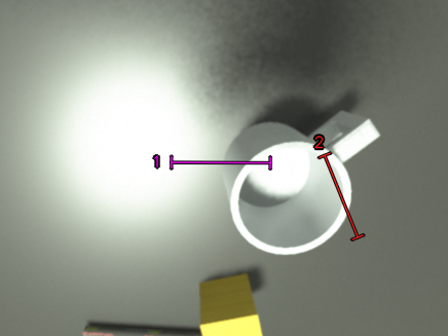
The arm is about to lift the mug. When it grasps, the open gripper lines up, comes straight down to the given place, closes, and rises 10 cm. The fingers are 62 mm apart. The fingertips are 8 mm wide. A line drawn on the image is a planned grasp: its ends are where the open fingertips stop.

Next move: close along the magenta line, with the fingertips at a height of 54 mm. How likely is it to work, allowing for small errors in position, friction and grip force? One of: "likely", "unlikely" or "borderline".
likely
